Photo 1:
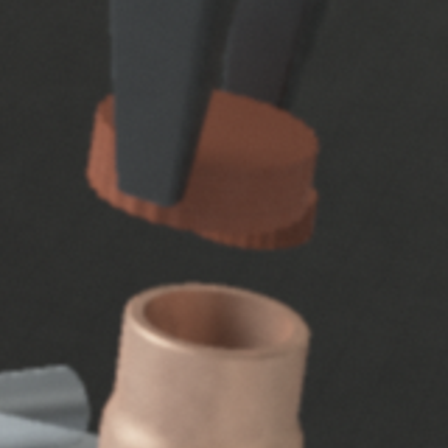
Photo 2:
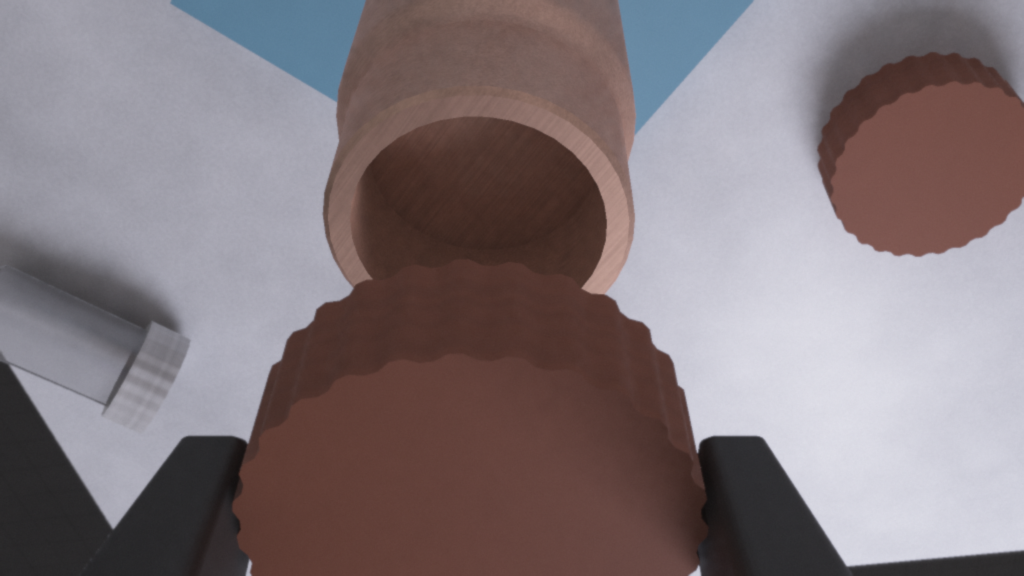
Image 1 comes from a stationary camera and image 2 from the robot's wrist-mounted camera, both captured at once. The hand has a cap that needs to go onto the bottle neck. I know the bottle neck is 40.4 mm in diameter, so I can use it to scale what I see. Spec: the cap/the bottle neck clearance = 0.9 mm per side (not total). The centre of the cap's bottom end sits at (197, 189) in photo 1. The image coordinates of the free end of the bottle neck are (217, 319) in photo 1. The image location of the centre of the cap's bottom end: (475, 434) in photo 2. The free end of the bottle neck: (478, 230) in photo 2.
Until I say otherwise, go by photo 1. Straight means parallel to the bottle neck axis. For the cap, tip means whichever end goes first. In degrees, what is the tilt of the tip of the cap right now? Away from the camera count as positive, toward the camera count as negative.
+2°
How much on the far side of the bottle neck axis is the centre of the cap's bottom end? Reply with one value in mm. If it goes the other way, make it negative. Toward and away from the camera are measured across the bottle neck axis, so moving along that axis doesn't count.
2.5
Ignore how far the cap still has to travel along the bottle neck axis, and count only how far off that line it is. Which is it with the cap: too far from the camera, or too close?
Too far from the camera, 2.5 mm.
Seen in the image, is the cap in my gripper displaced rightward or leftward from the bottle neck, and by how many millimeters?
Leftward, 8.1 mm
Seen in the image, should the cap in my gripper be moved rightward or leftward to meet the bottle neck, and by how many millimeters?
Rightward, 8.1 mm
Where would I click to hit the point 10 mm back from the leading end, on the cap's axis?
(204, 146)
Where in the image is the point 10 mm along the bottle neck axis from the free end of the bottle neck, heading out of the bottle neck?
(223, 276)
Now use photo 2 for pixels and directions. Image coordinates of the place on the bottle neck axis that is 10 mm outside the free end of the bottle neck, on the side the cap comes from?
(475, 277)
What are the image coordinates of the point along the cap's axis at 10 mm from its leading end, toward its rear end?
(472, 501)
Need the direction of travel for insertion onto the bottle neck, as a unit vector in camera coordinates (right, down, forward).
[0.02, -0.62, 0.79]
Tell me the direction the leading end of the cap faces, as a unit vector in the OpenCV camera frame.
[0.00, -0.58, 0.81]
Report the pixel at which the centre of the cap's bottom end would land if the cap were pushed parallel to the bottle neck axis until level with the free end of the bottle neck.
(484, 282)
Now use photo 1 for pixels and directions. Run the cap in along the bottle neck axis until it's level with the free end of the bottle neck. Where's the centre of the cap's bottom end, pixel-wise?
(181, 309)
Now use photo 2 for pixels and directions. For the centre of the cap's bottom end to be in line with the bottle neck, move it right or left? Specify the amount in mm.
1.2 mm left
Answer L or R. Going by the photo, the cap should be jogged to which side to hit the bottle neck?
L
